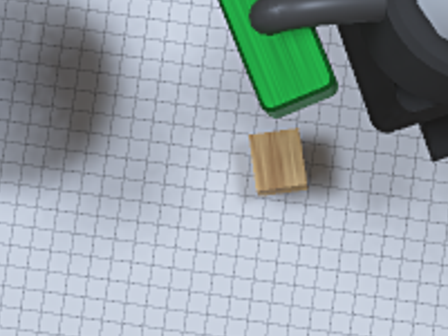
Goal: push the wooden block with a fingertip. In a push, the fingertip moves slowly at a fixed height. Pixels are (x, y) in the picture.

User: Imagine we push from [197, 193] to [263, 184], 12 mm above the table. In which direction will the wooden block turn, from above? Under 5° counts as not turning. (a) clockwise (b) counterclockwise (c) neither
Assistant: b
